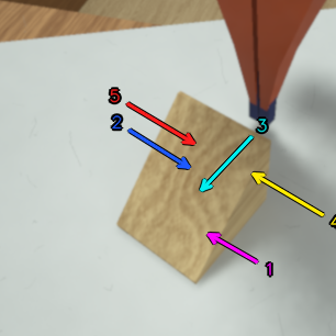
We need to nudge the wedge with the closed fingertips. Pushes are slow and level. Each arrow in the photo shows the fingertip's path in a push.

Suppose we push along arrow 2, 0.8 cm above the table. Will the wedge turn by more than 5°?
Yes.
